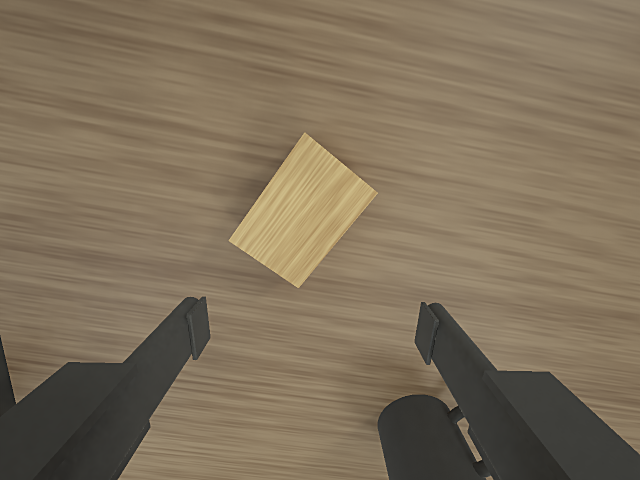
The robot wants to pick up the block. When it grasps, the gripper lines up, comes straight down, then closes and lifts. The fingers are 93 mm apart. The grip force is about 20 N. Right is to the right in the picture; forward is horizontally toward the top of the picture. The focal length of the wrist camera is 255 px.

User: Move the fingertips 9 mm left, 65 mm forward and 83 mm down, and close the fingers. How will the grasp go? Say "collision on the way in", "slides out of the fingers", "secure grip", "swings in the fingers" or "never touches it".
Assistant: slides out of the fingers

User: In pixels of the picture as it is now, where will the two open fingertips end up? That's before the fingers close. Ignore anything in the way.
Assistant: [233, 161] and [369, 166]

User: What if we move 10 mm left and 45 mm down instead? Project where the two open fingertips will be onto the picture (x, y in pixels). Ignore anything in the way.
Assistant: [223, 274] and [374, 278]

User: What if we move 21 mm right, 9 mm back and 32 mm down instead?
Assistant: [271, 297] and [431, 301]
